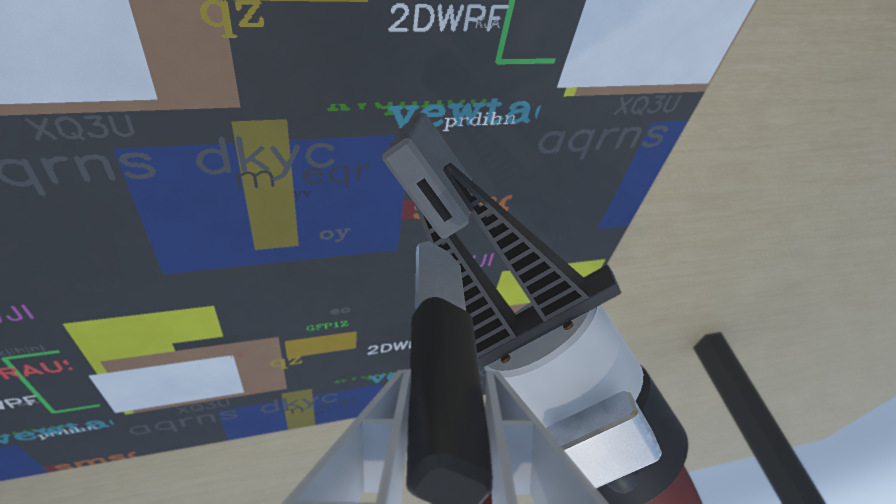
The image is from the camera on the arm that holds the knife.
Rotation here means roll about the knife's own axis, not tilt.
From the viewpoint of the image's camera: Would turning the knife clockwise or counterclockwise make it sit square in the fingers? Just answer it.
counterclockwise
